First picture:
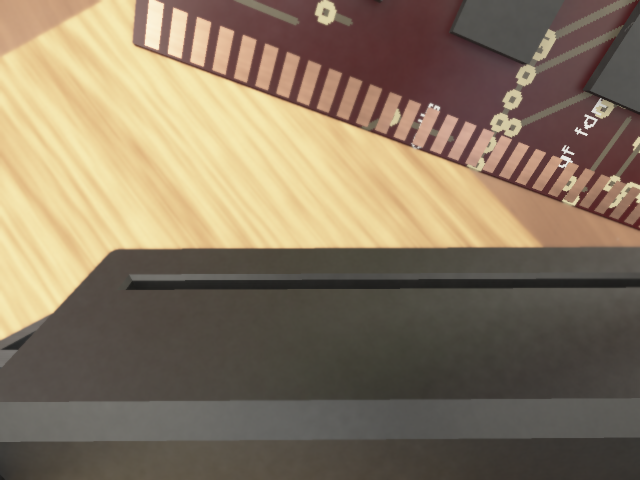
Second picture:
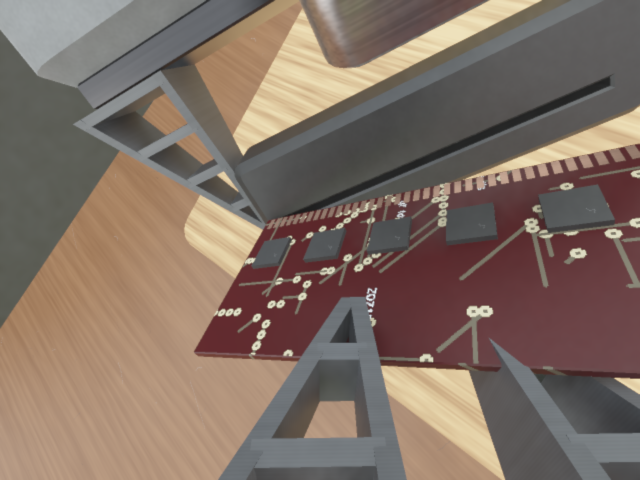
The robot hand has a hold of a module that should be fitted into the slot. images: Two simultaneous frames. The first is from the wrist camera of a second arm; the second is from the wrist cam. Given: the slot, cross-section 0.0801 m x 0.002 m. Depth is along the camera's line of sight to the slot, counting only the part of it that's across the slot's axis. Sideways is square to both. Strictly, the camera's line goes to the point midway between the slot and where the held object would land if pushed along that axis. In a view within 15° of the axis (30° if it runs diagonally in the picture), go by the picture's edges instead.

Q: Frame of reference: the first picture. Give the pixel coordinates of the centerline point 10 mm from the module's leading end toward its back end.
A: (575, 89)

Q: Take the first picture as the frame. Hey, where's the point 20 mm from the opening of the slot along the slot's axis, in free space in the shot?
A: (474, 121)

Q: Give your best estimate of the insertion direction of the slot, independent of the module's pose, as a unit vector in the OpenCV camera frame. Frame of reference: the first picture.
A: [0.00, 0.85, 0.53]

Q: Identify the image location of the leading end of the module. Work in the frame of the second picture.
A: (417, 192)

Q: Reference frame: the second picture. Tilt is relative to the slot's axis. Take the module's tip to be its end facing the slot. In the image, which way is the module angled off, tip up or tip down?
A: Tip up

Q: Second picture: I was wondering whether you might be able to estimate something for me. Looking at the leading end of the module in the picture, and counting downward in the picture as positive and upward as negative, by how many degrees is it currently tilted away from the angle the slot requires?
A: -12.8°

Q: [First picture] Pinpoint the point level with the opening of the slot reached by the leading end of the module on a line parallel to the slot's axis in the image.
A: (483, 281)

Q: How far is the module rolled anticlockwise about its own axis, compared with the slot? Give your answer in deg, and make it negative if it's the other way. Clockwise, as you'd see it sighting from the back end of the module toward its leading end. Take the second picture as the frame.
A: -1.2

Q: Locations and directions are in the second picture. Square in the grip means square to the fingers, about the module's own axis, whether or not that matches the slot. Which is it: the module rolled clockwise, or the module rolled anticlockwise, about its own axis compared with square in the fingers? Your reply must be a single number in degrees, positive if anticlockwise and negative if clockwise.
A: 26.9

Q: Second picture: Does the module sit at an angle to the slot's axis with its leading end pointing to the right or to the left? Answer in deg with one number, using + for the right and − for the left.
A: 14.9

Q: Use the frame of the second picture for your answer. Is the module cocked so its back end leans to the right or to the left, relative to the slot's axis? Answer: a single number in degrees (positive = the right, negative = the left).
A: -14.9

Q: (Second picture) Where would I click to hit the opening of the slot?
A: (428, 160)

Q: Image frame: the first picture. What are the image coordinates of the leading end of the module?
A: (515, 185)

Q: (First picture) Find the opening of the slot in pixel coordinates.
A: (437, 280)

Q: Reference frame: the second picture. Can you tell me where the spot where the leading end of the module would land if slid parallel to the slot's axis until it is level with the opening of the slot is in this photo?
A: (404, 168)

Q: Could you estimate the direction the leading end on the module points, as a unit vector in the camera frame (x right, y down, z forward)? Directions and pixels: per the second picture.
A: [0.27, -0.69, 0.67]

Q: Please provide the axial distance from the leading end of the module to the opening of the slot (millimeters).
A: 13

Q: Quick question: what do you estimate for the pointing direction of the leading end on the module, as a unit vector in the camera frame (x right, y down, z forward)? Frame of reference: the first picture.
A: [-0.33, 0.85, 0.42]

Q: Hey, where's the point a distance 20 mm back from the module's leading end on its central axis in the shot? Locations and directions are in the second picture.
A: (409, 261)

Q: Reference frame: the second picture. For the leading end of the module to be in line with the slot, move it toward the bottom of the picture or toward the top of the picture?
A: up

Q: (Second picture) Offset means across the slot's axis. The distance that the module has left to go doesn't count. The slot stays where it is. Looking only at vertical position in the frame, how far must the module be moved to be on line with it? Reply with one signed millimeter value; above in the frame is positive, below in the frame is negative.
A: +2 mm

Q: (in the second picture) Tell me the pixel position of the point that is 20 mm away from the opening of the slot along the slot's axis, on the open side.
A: (455, 195)
